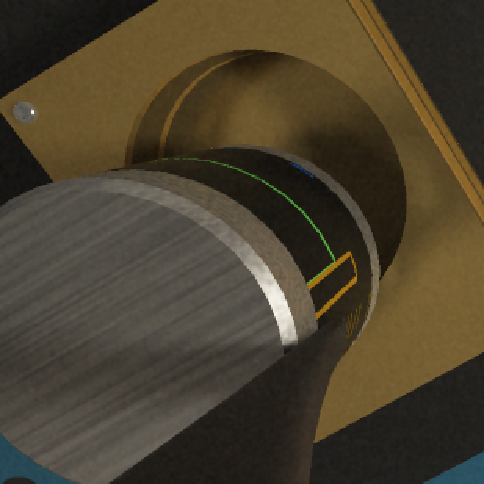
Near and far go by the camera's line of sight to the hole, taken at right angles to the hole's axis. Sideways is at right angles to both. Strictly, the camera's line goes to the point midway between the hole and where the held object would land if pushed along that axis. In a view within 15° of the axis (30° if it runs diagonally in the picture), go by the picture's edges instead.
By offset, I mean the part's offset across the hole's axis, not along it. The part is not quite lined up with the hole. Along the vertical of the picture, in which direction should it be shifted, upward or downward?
Upward

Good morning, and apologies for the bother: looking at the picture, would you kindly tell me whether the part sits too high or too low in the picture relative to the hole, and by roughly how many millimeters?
Too low, by 14.6 mm

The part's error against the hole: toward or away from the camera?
Away

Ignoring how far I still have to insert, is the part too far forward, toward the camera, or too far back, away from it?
It's too far back.

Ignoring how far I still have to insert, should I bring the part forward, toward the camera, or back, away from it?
I should bring it forward.
